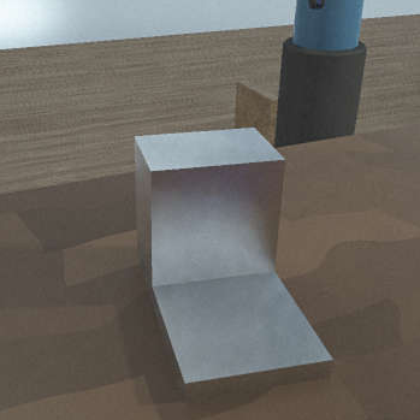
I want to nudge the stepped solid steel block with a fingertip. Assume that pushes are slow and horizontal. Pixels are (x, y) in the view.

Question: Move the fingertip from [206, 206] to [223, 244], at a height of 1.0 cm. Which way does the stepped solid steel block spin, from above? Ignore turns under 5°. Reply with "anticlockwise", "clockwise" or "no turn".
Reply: clockwise
